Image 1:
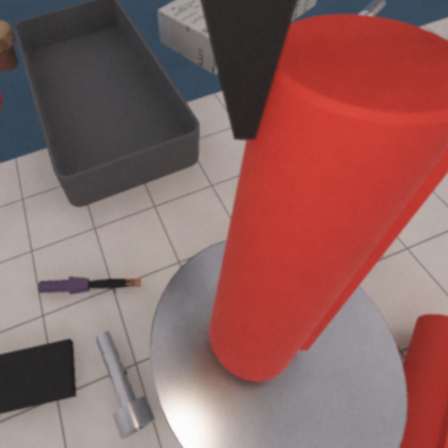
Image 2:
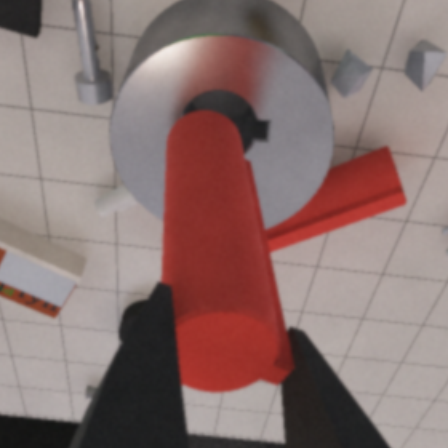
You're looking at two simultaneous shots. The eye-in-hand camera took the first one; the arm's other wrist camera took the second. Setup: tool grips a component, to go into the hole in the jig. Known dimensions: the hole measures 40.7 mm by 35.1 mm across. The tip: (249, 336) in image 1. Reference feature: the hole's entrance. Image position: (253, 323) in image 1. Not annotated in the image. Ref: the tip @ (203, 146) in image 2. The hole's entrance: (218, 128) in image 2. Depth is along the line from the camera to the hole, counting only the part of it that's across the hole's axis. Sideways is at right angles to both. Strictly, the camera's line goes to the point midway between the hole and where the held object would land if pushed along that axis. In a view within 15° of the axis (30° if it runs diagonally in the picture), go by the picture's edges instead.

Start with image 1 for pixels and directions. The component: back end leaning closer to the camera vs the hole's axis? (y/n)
No
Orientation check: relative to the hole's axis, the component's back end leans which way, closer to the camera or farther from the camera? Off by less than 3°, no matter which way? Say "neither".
Farther
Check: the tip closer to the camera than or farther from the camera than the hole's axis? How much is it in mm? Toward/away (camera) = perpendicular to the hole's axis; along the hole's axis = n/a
Closer, 8.0 mm
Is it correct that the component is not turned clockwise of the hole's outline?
No
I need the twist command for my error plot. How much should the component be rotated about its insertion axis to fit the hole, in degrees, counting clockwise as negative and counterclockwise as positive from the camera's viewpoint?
27°
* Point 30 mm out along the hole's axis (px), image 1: (263, 304)
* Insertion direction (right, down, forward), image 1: [0.09, 0.61, 0.79]
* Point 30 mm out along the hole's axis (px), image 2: (215, 163)
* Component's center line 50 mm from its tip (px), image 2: (208, 202)
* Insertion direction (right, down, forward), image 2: [0.06, -0.72, 0.69]
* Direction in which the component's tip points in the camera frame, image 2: [-0.04, -0.65, 0.76]
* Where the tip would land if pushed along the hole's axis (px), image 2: (204, 137)
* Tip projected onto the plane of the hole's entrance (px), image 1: (247, 340)
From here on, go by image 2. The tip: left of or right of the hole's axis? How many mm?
Left, 6.1 mm
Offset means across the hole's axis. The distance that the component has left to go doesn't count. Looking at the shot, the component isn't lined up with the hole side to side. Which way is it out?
Left
